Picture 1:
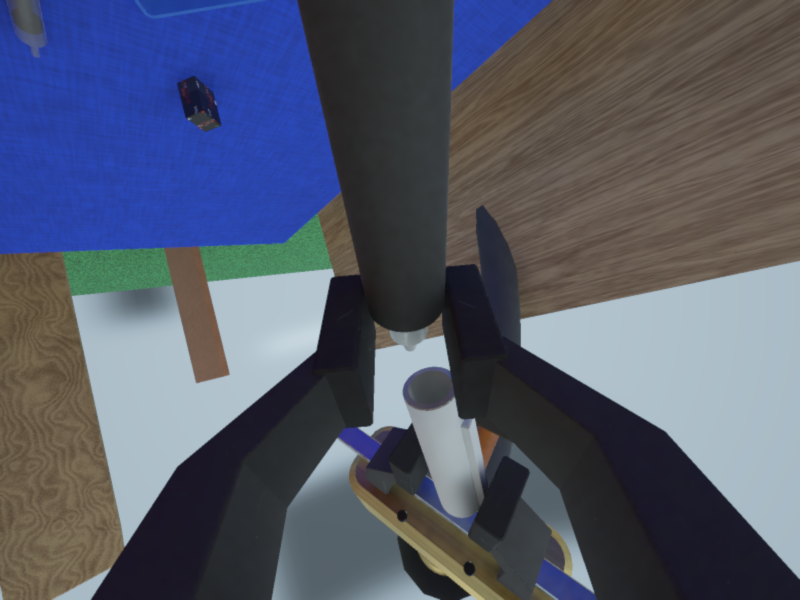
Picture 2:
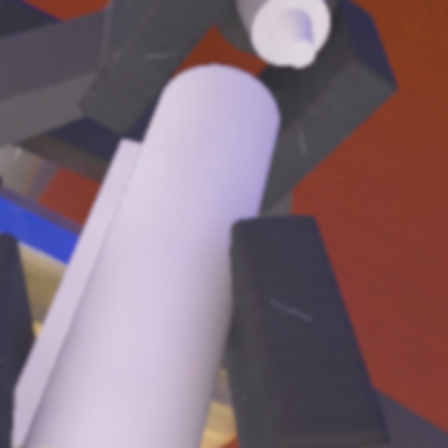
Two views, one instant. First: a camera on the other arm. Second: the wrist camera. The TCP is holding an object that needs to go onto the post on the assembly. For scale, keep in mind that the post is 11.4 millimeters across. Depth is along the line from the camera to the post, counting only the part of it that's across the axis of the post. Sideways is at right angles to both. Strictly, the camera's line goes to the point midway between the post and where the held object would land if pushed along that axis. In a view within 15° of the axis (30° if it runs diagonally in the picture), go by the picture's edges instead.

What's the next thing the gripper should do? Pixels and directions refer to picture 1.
Swing the object's tail end 10° to the left and 16° further from the camera, pivoting on its leading end. Shift the object 5 mm to the left and 12 mm further from the camera. Then slide it straight on.
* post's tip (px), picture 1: (410, 346)
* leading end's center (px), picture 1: (429, 386)
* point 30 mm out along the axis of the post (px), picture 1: (414, 393)
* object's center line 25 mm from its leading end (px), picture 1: (446, 441)
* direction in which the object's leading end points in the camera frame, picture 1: [-0.25, -0.83, -0.51]
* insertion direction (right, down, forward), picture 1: [-0.08, -0.67, -0.74]
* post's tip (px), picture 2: (301, 53)
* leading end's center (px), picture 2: (218, 117)
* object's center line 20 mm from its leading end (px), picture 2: (185, 220)
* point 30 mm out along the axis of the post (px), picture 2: (358, 185)
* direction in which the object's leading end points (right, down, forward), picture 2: [0.29, -0.75, 0.60]
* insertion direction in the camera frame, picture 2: [0.00, -0.68, 0.74]
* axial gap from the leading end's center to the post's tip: 3 mm
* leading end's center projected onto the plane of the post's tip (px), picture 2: (216, 107)
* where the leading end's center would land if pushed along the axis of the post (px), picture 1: (429, 381)
